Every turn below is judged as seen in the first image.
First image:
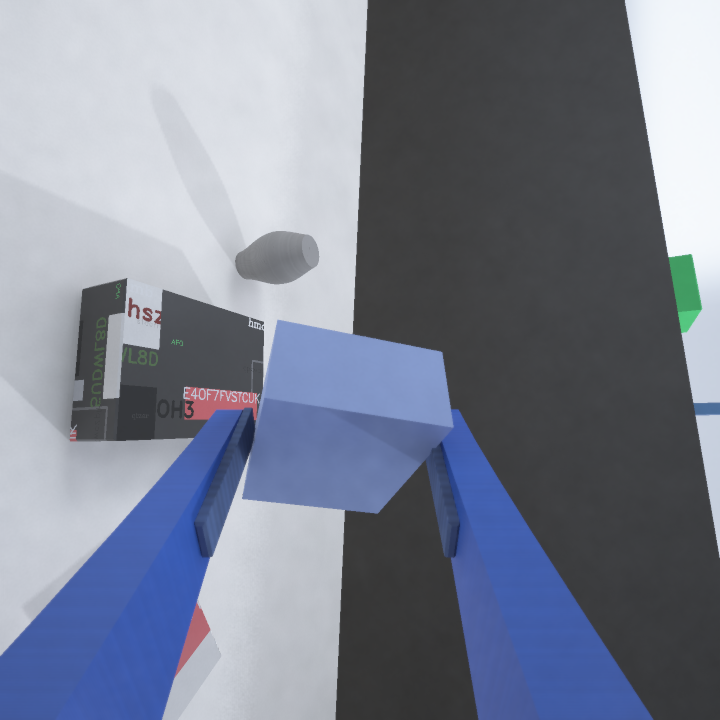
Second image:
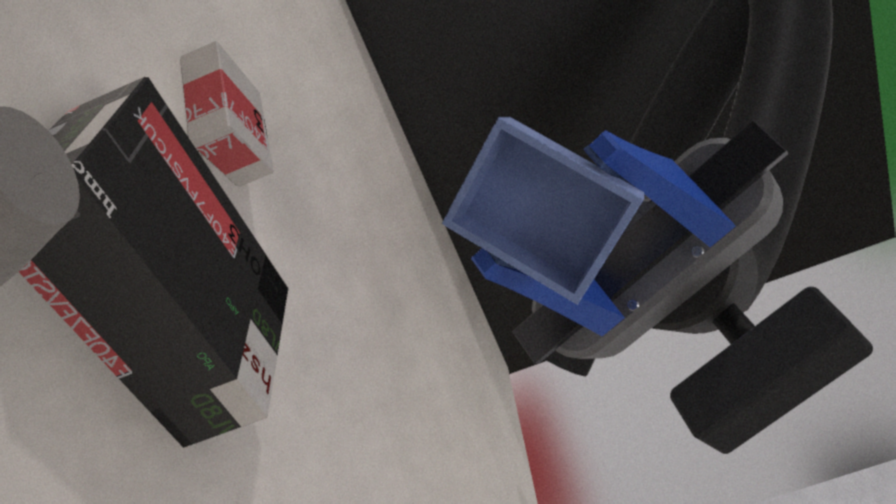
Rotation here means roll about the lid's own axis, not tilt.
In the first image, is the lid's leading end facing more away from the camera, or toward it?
away
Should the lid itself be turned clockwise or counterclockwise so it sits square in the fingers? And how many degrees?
counterclockwise, 16.5 deg
